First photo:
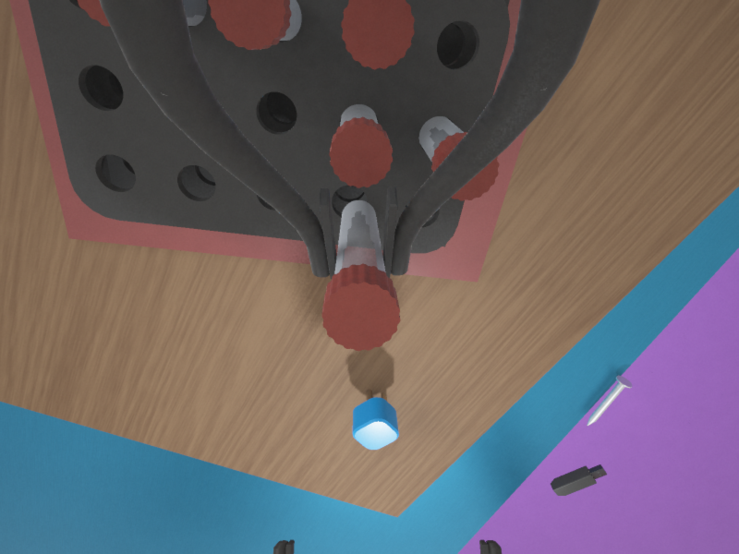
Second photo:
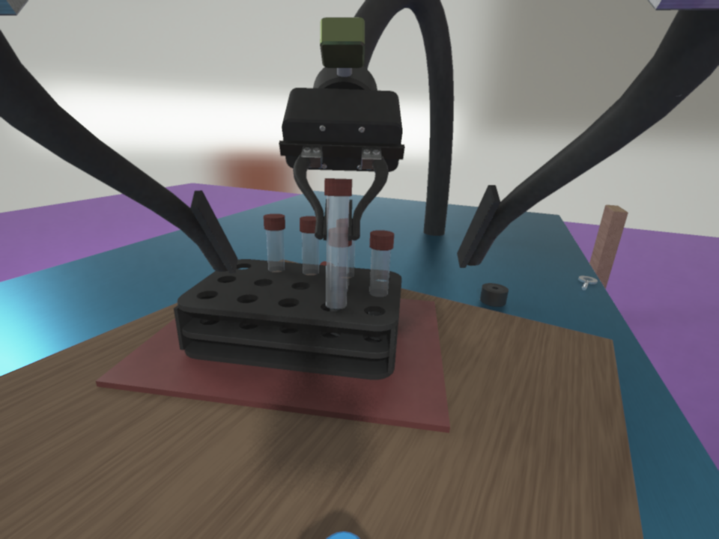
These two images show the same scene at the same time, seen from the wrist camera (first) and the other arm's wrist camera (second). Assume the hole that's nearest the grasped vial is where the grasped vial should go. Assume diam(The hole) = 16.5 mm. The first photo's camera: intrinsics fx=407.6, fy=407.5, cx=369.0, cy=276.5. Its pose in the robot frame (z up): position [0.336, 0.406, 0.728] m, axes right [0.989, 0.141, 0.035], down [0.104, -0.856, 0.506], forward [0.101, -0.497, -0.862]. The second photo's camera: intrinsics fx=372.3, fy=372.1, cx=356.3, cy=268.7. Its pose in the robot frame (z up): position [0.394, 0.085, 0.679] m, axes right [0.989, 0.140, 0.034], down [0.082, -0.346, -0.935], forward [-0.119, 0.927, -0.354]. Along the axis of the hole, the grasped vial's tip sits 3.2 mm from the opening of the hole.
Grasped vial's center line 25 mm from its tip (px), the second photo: (336, 274)
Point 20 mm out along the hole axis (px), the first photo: (349, 219)
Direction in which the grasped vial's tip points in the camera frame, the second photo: [-0.03, 0.97, 0.24]
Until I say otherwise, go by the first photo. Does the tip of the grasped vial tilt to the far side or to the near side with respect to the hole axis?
Far side
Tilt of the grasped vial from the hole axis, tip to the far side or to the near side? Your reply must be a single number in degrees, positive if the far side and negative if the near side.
7
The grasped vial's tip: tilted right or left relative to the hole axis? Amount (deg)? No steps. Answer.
0 degrees
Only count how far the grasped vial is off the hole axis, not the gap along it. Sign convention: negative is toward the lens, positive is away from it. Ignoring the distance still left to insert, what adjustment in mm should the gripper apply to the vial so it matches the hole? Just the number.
-5.6
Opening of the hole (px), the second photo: (331, 306)
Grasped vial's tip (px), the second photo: (336, 306)
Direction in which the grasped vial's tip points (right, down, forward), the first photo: [-0.03, -0.40, 0.92]
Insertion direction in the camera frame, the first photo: [-0.03, -0.51, 0.86]
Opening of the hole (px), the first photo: (349, 202)
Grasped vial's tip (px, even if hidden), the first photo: (358, 216)
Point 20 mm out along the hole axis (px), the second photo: (331, 283)
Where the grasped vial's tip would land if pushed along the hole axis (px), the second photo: (336, 310)
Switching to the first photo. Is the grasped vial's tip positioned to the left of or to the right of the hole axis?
Right
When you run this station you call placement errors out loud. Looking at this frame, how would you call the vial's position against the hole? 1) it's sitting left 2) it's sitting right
2
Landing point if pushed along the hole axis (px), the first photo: (358, 213)
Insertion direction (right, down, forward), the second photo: [-0.03, 0.93, 0.35]
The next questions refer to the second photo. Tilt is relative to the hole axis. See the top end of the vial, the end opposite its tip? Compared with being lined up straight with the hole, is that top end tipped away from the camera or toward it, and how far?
Away from the camera, 7 degrees.
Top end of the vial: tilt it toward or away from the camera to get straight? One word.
toward
